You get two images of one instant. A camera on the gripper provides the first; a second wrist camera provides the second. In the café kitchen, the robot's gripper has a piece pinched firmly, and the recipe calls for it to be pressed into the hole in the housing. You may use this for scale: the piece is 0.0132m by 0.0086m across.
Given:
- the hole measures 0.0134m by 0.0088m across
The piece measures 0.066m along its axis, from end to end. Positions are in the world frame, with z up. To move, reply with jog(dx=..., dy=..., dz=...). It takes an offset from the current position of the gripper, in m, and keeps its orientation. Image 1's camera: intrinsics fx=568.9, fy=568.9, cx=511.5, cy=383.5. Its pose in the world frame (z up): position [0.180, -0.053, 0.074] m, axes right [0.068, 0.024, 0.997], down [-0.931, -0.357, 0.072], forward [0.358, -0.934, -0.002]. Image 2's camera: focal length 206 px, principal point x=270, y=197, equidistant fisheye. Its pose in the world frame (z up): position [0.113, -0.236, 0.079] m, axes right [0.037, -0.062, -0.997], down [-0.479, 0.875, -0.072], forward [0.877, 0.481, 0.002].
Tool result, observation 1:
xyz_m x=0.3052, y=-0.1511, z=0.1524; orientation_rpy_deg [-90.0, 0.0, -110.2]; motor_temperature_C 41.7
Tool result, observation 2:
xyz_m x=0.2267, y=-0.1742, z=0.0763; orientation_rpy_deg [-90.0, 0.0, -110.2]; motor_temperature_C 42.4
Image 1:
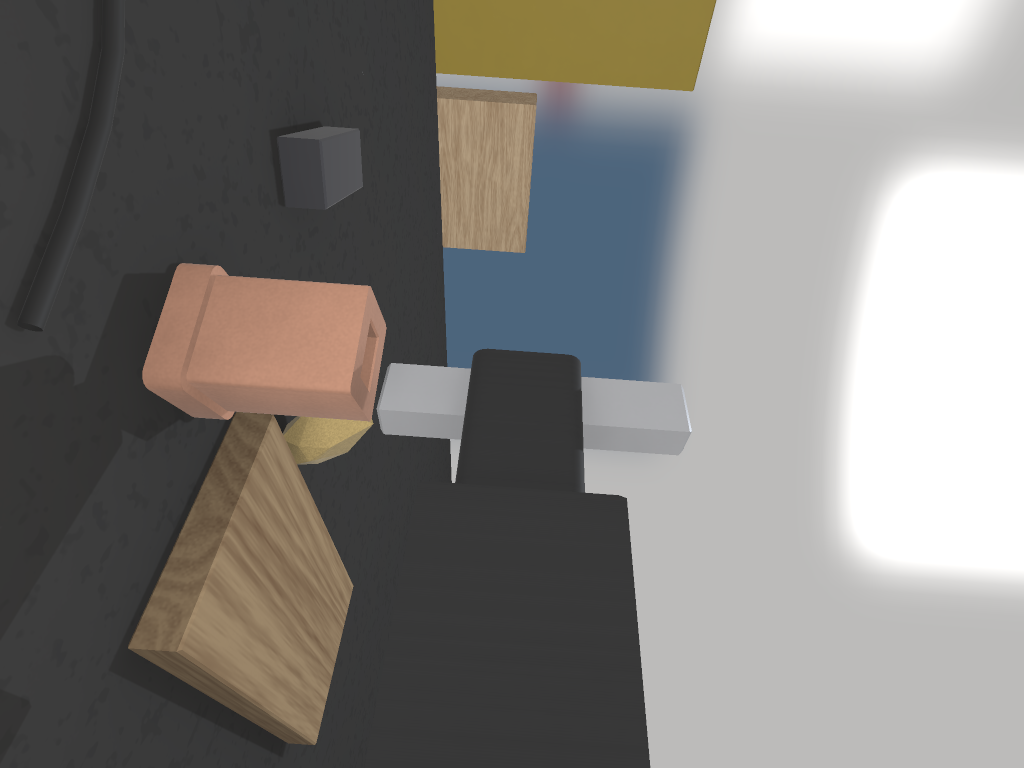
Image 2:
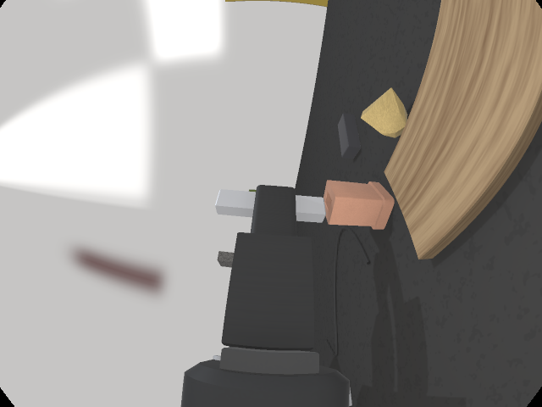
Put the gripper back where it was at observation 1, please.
jog(dx=0.0785, dy=0.0231, dz=0.0761)
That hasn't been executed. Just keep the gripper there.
jog(dx=0.0000, dy=0.0000, dz=0.0000)
